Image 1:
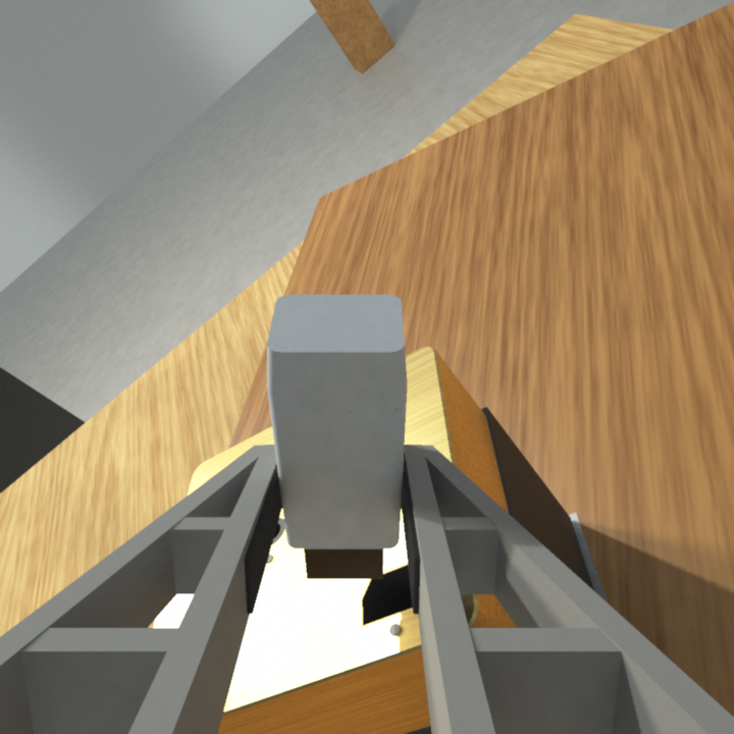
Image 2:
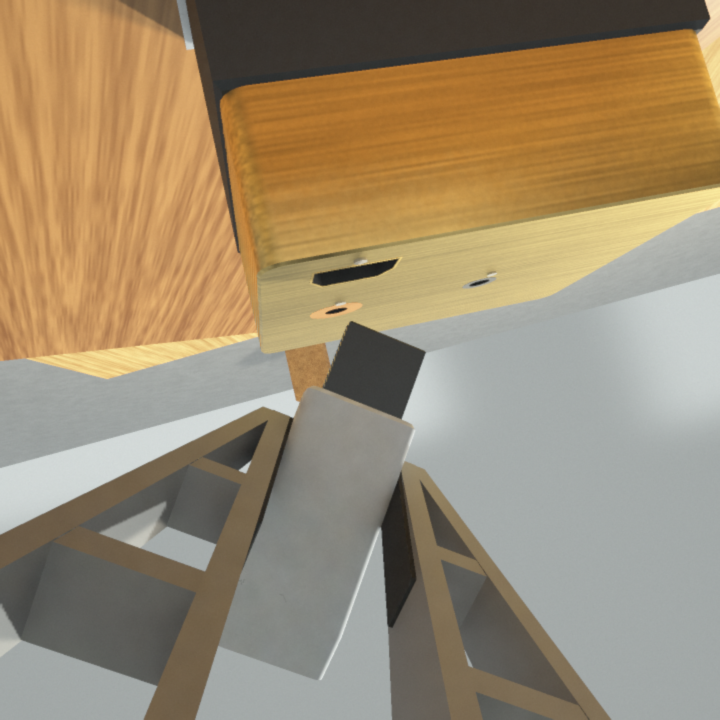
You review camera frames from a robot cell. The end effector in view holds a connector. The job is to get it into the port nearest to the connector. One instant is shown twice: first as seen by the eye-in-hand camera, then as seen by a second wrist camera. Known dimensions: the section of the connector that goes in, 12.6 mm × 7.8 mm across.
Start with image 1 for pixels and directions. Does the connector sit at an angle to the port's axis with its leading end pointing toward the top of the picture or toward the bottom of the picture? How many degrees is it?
26 degrees down

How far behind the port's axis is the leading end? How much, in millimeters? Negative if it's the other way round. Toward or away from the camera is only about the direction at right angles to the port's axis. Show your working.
Image 1: leading end at (345, 559), port at (393, 591)
Image 2: leading end at (383, 339), port at (353, 273)
Let g be the gap along the axis, d the offset away from image 1's camera, and s the offset downward in image 1
s ≈ 1.0 mm
In image 1 it looks 9.5 mm out along the axis: 0.68 g + 0.73 d = 9.5
In image 2 it looks 11.2 mm out along the axis: 0.97 g + 0.22 d - 0.12 s = 11.2
Solving: g = 11.1 mm, d = 2.7 mm
Answer: 2.7

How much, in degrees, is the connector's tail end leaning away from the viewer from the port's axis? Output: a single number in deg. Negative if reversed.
-23

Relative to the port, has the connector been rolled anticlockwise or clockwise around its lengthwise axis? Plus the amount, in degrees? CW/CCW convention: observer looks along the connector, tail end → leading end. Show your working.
Across its leading end, its midline runs from (308, 559) to (382, 559)
Matched to the port, that would run from (308, 559) to (382, 558)
So it's rolled about 1° clockwise
Answer: 1 degree clockwise
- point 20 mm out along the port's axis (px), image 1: (326, 534)
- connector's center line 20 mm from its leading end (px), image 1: (342, 479)
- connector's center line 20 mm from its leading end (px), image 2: (338, 459)
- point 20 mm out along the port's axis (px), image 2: (382, 397)
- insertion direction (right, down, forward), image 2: [-0.23, -0.97, 0.12]
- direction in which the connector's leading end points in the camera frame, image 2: [0.35, -0.92, 0.18]
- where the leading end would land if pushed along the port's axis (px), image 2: (367, 273)
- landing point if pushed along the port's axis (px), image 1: (381, 588)

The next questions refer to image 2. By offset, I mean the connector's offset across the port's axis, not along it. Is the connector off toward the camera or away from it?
away

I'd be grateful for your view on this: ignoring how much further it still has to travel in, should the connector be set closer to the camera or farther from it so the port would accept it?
closer
